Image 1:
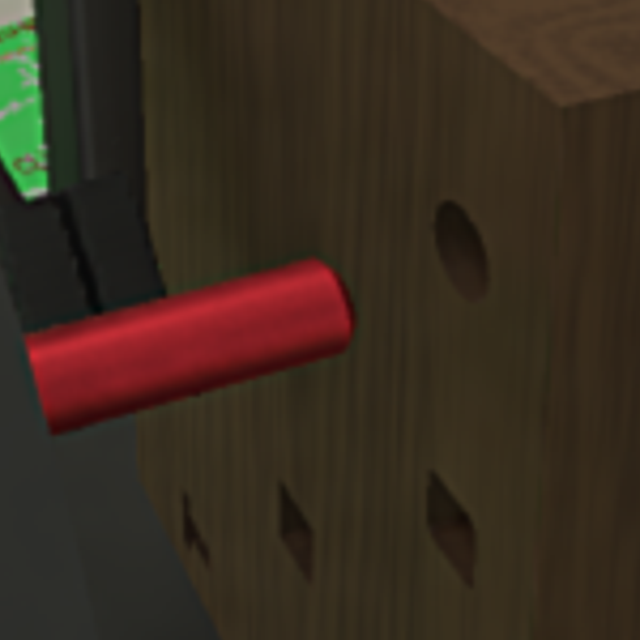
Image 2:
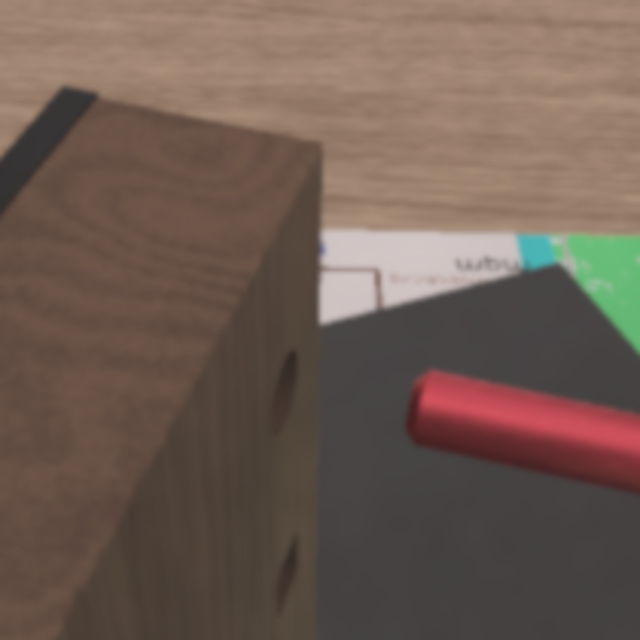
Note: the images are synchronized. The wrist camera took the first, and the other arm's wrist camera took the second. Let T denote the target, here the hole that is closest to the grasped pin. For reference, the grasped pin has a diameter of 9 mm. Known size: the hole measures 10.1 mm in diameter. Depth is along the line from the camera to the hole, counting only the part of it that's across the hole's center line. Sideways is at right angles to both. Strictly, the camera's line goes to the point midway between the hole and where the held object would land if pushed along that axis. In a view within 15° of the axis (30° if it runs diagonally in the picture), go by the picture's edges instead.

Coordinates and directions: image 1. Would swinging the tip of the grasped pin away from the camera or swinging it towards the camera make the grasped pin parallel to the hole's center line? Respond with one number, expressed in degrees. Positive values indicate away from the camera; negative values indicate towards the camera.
0
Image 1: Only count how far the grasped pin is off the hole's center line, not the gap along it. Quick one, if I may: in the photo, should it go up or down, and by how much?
Up, 1.9 mm
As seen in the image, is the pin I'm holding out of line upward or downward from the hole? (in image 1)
downward
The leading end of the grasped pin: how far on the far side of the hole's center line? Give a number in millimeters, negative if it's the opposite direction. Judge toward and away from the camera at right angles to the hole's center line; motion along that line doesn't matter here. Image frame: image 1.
-1.9
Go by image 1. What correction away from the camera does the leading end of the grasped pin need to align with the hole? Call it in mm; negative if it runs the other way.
+1.9
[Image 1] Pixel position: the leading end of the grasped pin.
(340, 302)
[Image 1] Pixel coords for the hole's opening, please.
(460, 251)
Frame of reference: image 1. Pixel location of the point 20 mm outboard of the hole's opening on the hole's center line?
(273, 296)
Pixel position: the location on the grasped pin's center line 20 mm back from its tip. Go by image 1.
(144, 356)
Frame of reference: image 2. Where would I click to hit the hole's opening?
(284, 392)
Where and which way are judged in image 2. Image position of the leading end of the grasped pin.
(411, 405)
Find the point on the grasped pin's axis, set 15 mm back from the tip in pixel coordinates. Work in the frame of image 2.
(537, 433)
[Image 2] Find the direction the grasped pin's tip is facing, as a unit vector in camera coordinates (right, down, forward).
[-0.97, -0.22, 0.08]
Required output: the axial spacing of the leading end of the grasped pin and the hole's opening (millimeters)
14.5
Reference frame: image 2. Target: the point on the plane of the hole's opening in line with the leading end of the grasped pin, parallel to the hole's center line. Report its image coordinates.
(291, 378)
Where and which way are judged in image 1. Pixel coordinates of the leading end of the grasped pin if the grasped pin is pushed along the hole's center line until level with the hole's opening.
(476, 268)
